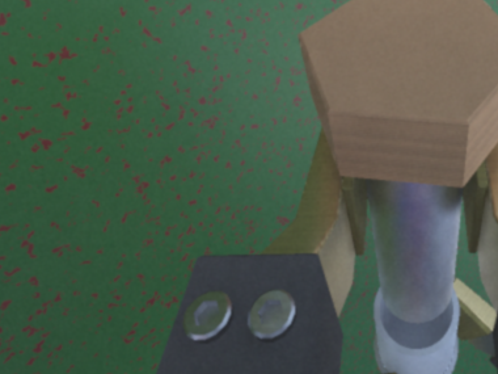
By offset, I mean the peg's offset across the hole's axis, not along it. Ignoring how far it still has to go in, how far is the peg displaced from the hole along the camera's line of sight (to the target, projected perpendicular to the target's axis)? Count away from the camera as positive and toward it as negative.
+2.0 mm
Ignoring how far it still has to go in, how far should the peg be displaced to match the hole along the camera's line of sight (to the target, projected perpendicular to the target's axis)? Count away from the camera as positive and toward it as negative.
-2.0 mm
